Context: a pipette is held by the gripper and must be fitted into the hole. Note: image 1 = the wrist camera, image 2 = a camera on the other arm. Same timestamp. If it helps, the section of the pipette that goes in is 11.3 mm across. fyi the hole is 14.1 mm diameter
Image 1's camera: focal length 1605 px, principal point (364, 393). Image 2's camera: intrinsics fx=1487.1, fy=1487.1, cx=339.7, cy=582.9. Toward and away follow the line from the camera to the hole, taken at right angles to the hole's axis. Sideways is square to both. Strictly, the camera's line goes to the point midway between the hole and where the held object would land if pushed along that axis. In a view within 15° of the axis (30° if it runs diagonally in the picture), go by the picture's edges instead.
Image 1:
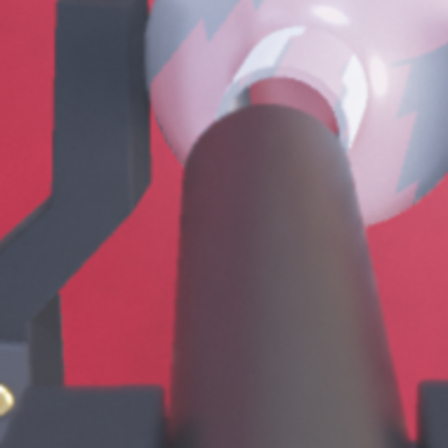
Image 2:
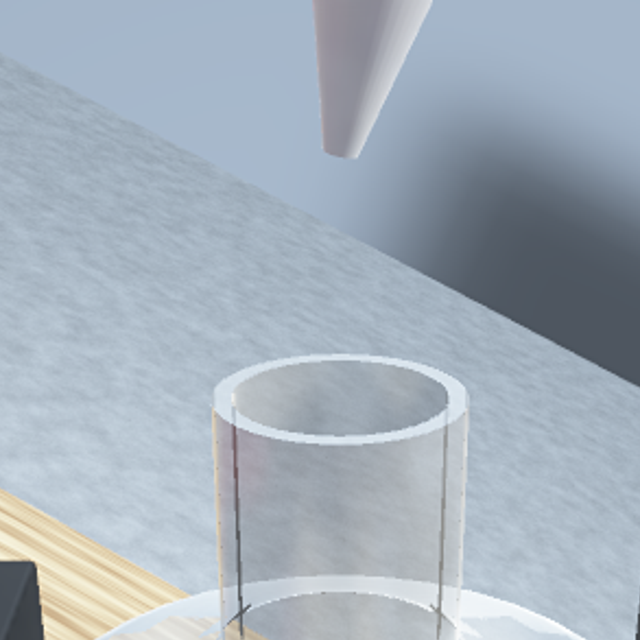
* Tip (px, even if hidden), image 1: (263, 129)
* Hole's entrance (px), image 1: (282, 133)
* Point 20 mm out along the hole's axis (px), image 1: (254, 189)
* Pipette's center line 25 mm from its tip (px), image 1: (270, 211)
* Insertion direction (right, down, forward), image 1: [0.11, -0.46, 0.88]
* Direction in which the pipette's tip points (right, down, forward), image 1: [-0.08, -0.47, 0.88]
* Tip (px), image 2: (340, 153)
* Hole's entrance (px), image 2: (340, 395)
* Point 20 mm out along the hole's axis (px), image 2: (340, 73)
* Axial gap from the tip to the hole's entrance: 14 mm
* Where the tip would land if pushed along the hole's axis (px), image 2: (340, 369)
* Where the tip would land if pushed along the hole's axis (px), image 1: (283, 92)
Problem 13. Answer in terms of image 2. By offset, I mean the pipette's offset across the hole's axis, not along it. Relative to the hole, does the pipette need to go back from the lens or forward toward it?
Forward toward the lens, 5 mm.
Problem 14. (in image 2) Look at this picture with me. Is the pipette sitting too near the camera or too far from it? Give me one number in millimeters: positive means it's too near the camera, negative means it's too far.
-5 mm
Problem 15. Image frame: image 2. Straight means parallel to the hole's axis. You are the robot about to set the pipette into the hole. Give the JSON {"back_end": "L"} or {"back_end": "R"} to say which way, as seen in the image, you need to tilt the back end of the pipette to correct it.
{"back_end": "L"}
